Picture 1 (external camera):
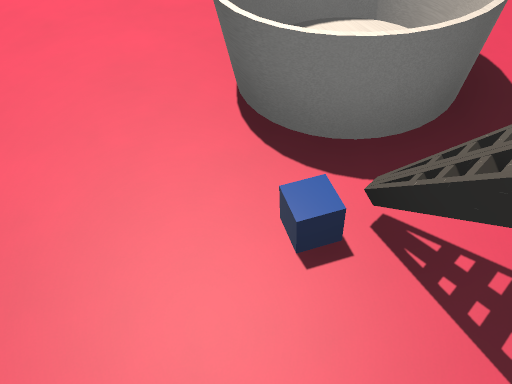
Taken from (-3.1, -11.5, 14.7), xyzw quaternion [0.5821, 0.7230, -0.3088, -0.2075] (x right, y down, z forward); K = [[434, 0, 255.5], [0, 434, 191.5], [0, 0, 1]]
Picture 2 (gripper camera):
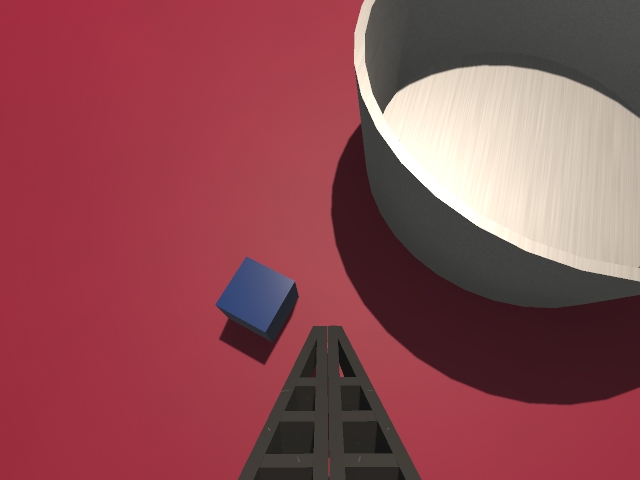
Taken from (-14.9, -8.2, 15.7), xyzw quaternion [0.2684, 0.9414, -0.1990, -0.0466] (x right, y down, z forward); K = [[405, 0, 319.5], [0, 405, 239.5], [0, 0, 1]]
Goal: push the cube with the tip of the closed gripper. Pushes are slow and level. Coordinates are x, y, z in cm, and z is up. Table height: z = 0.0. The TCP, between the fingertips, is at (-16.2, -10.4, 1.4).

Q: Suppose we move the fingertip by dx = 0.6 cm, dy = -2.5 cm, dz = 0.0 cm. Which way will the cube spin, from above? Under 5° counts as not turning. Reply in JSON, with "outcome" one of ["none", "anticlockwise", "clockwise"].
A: {"outcome": "anticlockwise"}

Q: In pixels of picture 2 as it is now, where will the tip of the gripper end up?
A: (277, 285)
